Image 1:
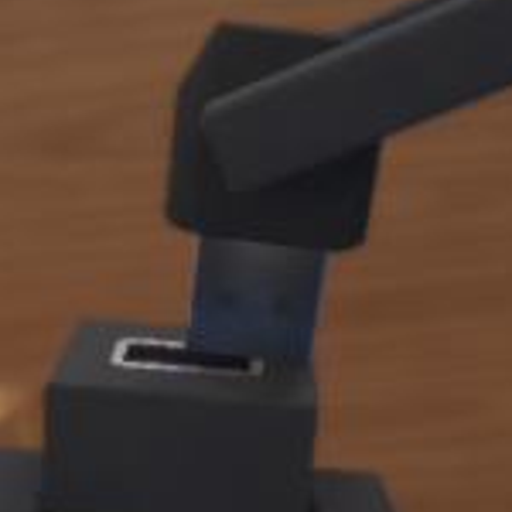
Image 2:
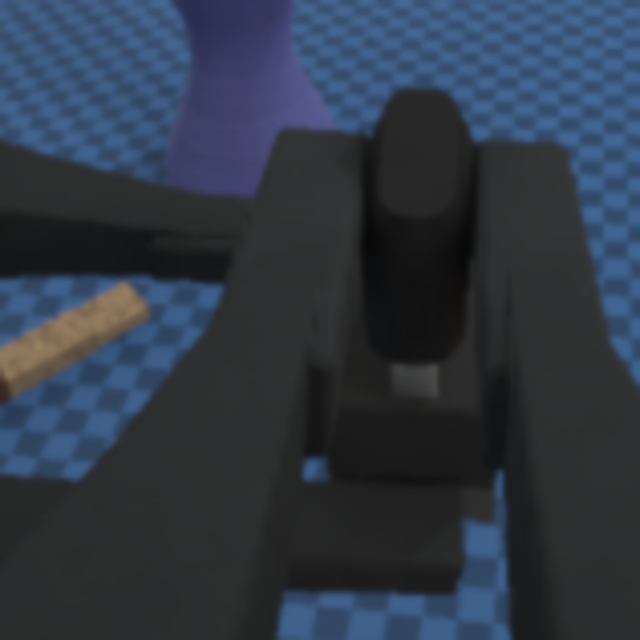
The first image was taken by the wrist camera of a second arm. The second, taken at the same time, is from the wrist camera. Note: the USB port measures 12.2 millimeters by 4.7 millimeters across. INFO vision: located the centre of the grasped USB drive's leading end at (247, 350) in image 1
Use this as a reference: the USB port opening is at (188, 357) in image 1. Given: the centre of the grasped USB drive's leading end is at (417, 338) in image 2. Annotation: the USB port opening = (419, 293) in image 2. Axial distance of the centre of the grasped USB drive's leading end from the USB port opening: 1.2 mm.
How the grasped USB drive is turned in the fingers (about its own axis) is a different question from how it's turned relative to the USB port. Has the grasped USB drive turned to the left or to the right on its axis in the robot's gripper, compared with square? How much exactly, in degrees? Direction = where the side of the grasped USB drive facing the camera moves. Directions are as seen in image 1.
0°
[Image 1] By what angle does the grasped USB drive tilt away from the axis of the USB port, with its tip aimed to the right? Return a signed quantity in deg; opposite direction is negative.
-3
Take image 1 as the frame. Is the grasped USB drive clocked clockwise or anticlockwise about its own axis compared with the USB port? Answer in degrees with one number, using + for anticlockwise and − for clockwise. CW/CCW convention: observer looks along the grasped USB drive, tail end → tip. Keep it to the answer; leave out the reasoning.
0
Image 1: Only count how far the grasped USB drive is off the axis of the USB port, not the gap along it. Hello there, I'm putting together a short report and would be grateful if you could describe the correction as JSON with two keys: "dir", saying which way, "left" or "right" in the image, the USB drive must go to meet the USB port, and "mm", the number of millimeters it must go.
{"dir": "left", "mm": 6}
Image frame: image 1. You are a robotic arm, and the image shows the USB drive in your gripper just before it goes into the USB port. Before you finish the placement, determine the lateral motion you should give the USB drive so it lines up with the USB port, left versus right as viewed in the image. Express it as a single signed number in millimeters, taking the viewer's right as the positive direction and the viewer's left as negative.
-6 mm
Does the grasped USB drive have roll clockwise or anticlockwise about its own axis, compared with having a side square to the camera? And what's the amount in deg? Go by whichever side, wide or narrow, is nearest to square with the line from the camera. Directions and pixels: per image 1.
Anticlockwise, 1°
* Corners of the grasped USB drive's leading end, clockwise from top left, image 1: (187, 333), (309, 349), (310, 368), (183, 351)
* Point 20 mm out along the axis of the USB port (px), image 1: (200, 152)
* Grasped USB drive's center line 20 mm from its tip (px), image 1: (275, 145)
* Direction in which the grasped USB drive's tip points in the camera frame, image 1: [-0.11, 0.94, 0.32]
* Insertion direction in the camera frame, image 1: [-0.06, 0.95, 0.32]
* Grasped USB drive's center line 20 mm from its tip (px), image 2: (418, 220)
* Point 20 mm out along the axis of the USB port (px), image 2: (421, 166)
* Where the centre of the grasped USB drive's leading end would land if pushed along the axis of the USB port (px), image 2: (417, 344)
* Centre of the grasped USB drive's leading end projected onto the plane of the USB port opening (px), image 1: (246, 361)
